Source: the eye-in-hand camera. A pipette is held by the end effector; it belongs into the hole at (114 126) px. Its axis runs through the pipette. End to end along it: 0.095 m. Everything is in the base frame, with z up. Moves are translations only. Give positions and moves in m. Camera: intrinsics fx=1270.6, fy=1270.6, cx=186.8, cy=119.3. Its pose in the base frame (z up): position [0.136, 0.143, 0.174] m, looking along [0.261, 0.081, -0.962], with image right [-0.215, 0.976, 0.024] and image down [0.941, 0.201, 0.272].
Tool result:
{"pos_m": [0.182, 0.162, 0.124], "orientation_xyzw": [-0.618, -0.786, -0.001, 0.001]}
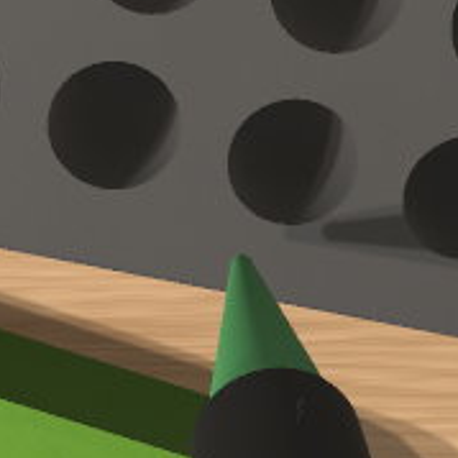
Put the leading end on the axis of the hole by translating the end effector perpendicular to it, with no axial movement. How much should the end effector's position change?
[-0.009, -0.015, 0.000]

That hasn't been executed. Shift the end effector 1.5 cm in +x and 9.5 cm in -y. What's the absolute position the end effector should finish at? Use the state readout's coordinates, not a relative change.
[0.197, 0.067, 0.124]

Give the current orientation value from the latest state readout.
[-0.618, -0.786, -0.001, 0.001]
